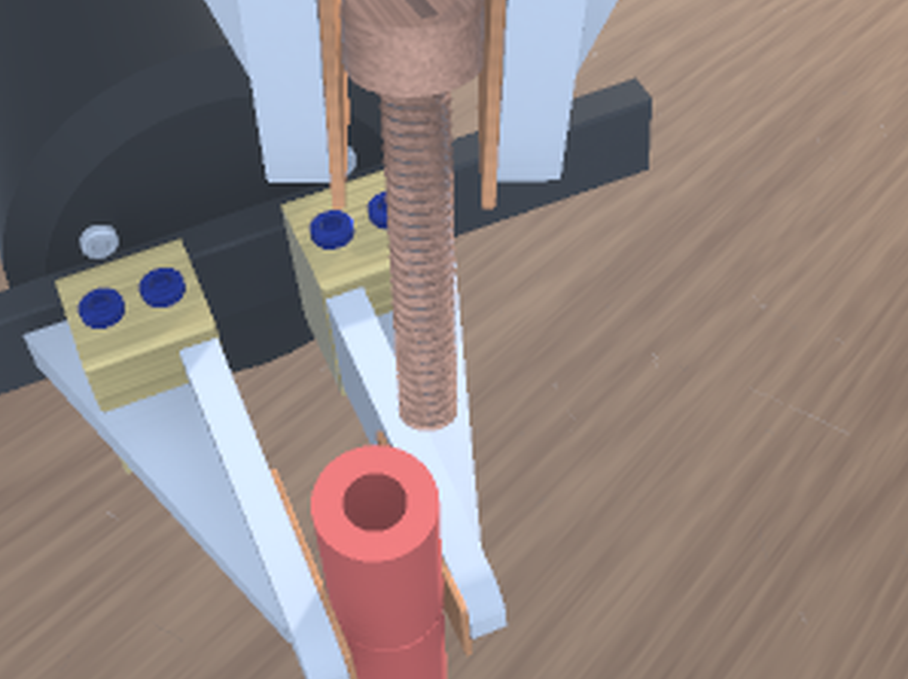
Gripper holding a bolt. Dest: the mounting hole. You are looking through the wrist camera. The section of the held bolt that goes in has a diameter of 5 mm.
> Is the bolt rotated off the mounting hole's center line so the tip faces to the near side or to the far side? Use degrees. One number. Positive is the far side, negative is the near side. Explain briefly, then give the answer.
Tip at (428, 412)
30 mm back along its center line: (415, 94)
If it were straight, that would be at (417, 184)
The difference has a component of 101.5 px to the far side
At about 11.68 px/mm, that's 101.5 / 11.68 = 8.7 mm
Its tail end leans asin(8.7 / 30) = 17° that way, so its tip points to the near side
Answer: -17
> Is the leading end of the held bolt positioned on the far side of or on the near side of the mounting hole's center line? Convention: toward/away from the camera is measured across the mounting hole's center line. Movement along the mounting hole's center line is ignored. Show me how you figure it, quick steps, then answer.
Tip at (428, 412), mounting hole at (375, 502)
Gap along the axis ≈ 27.2 mm
Pushed straight in, it lands at (434, 549)
Its miss has a component of 52.3 px to the near side
Scale that way ≈ 9.29 px/mm
Offset = 52.3 / 9.29 = 5.6 mm
Answer: near side
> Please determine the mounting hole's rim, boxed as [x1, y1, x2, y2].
[342, 473, 407, 531]
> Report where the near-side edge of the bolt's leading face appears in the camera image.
(430, 432)
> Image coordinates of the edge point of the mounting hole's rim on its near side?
(377, 531)
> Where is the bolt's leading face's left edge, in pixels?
(398, 414)
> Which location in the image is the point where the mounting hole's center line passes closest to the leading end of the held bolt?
(357, 359)
